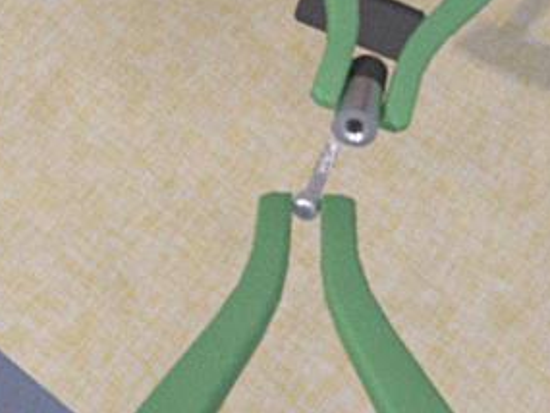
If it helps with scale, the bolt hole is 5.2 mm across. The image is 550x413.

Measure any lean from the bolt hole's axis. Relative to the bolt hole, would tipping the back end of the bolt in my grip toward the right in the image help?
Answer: Yes
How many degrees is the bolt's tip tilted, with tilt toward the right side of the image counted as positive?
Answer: 6.1°
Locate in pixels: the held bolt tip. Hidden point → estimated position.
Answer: (332, 146)
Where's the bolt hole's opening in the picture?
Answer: (354, 129)
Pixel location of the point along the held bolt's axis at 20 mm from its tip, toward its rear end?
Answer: (308, 202)
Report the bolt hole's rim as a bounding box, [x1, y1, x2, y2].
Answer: [344, 121, 364, 137]
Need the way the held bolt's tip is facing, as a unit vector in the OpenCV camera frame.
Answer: [0.33, -0.65, 0.68]
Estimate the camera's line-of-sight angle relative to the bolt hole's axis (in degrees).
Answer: 39.7 degrees
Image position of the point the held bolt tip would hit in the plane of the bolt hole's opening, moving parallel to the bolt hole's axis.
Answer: (337, 125)
